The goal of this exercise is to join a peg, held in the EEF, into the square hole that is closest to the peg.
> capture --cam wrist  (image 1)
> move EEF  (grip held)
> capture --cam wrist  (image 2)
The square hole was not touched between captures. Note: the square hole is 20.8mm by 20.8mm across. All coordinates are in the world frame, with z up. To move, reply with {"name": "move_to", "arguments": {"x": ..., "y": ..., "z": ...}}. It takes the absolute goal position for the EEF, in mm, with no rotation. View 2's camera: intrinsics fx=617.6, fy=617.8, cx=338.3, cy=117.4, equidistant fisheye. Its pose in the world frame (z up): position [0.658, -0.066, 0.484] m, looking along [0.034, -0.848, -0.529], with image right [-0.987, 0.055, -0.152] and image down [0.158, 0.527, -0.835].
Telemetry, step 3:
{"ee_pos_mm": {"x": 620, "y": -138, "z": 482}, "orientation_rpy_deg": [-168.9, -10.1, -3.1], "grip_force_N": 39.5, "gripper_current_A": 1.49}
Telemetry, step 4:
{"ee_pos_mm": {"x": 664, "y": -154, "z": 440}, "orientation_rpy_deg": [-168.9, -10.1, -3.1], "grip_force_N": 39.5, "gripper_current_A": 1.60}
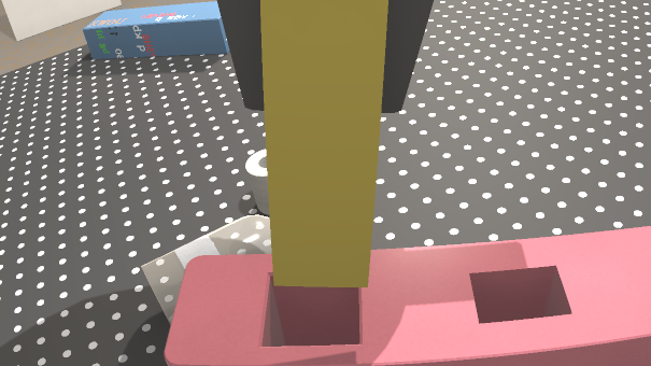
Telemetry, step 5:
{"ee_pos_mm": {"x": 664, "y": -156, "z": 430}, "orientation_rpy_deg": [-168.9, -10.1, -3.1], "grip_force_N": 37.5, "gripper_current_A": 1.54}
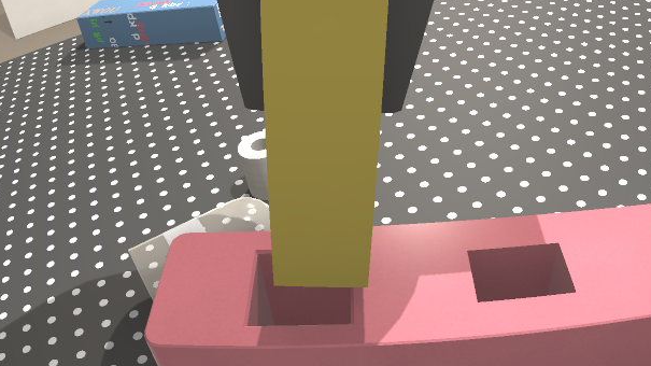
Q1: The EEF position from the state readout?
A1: {"x": 664, "y": -156, "z": 430}

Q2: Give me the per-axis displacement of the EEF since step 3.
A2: {"x": 44, "y": -18, "z": -52}
